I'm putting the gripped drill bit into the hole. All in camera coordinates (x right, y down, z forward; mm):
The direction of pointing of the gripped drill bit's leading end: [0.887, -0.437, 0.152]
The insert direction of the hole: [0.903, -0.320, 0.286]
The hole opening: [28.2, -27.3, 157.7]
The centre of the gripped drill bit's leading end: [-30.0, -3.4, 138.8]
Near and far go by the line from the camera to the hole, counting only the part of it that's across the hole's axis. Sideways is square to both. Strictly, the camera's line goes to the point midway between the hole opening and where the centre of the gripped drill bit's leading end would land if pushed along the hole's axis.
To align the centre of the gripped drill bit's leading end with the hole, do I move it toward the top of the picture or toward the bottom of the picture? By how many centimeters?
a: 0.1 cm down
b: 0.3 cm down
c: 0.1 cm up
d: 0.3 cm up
d

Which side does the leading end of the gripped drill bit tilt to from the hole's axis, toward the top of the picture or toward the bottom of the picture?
up

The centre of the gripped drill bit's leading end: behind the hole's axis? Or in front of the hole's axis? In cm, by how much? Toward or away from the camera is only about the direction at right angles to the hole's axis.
in front, 0.1 cm

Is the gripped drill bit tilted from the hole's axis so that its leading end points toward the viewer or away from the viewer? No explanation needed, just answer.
toward
